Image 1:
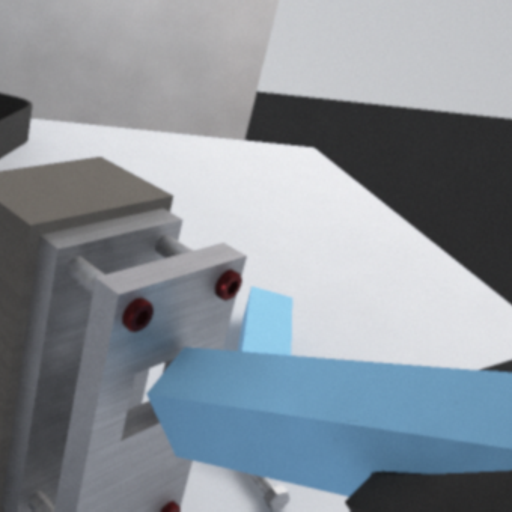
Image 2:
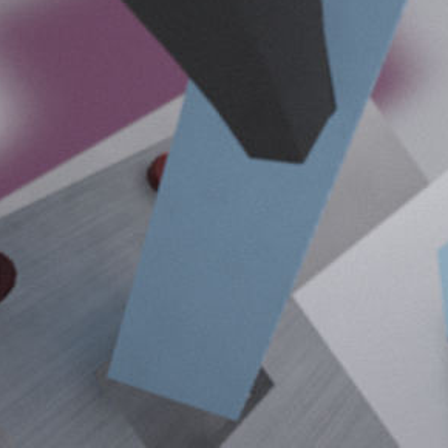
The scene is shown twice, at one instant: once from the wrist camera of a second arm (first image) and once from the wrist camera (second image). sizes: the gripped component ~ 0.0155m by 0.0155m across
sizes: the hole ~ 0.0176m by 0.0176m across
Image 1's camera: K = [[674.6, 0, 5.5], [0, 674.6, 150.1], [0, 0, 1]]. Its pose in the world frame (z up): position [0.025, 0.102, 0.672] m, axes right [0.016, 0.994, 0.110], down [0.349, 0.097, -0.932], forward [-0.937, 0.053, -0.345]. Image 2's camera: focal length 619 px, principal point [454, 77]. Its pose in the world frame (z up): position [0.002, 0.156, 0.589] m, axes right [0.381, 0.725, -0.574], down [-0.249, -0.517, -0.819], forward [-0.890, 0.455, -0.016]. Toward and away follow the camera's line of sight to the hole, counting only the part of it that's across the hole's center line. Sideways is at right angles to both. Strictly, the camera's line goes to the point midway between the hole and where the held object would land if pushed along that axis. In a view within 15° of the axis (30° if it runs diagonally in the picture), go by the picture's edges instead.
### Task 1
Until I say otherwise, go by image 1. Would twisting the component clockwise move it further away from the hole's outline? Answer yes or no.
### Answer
No
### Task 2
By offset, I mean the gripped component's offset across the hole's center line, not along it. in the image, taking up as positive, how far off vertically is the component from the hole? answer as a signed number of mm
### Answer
+2 mm
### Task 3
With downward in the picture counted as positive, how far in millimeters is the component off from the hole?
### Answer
-2 mm
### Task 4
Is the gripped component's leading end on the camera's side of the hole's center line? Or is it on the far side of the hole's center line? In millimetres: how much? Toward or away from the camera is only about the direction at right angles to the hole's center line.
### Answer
Camera's side, 2 mm
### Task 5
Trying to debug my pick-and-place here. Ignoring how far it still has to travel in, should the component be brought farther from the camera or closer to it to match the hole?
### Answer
Farther
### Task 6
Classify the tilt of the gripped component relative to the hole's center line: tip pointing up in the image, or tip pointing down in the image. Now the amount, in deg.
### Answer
Down, 25°
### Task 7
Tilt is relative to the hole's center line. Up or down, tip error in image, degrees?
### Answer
Down 25°
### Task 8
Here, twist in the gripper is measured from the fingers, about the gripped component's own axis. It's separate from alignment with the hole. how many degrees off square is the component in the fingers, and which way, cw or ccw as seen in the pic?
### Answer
2° ccw
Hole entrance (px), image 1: [157, 395]
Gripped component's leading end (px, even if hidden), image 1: [177, 400]
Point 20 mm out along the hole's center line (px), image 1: [230, 459]
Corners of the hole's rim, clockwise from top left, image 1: [135, 374], [193, 351], [177, 415], [120, 441]
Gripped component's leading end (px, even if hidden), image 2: [200, 351]
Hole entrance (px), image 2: [192, 379]
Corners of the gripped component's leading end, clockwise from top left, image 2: [172, 294], [271, 328], [232, 417], [115, 378]
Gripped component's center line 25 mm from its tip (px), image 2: [253, 197]
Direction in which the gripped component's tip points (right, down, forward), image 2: [-0.39, 0.85, 0.35]
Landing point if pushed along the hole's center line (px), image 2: [180, 361]
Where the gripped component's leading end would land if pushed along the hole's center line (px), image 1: [160, 385]
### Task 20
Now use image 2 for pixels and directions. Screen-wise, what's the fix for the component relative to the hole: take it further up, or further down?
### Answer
Take it further down on the screen.
